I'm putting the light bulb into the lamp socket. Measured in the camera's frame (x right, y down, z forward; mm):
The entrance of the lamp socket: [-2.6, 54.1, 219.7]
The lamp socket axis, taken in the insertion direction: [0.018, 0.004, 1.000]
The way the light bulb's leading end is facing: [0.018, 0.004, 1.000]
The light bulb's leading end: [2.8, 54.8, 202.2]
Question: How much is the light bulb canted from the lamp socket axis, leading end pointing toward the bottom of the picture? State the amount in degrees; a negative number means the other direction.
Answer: 0
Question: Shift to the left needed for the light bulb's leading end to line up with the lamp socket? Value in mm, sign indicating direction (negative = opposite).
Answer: +6
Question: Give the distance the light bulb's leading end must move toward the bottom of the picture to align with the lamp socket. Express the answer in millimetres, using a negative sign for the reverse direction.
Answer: -1
